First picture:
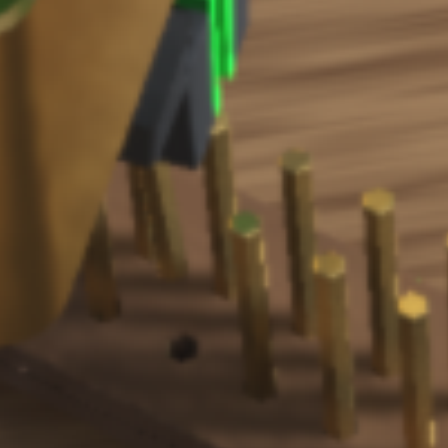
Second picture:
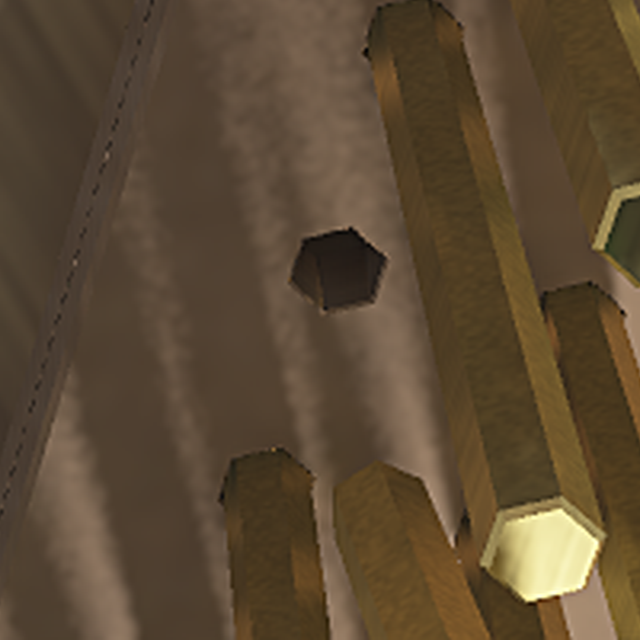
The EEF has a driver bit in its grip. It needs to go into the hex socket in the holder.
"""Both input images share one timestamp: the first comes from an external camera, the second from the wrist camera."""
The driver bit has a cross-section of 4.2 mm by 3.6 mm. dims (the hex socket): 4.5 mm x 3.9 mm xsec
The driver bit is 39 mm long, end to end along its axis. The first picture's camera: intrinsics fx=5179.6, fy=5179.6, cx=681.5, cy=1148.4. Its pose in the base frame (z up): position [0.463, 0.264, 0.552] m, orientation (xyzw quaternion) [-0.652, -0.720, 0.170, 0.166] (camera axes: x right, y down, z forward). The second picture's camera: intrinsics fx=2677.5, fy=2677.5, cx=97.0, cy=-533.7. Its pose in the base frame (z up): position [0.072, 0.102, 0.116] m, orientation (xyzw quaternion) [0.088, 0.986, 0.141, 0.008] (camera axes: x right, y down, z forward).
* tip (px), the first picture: (173, 271)
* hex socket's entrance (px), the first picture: (182, 347)
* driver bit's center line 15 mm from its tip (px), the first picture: (157, 184)
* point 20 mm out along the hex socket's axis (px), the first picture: (171, 251)
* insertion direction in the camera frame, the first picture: [-0.02, 0.46, 0.89]
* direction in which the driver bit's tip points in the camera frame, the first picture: [0.06, 0.57, 0.82]
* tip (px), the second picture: (376, 504)
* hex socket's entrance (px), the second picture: (338, 271)
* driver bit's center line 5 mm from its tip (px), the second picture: (405, 577)
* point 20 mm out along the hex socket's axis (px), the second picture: (388, 568)
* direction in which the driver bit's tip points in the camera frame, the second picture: [-0.11, -0.17, 0.98]
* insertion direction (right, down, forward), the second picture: [-0.01, -0.28, 0.96]
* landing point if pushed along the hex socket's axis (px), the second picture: (337, 271)
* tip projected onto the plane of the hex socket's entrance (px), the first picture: (182, 348)
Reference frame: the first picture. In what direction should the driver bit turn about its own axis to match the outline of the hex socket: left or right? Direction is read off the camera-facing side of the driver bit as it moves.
left
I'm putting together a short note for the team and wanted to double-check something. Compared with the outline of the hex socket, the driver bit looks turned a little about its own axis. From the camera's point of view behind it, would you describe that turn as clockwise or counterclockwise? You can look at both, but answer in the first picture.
Counterclockwise
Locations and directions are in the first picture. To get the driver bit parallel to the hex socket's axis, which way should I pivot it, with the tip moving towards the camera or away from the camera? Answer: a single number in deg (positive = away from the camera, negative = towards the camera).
+8.0
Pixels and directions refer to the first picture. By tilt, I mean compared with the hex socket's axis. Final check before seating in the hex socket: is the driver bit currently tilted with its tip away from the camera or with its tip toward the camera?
It is tilted with its tip 8.0° toward the camera.
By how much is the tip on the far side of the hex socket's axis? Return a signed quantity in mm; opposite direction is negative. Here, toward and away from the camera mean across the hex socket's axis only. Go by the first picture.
0
